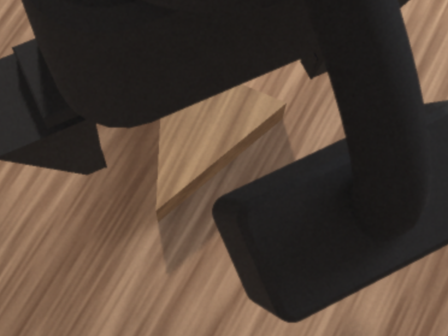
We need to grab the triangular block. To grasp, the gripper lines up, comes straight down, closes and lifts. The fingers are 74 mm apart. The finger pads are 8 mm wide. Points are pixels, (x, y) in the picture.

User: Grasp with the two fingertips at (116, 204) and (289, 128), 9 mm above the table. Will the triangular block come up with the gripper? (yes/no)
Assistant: yes
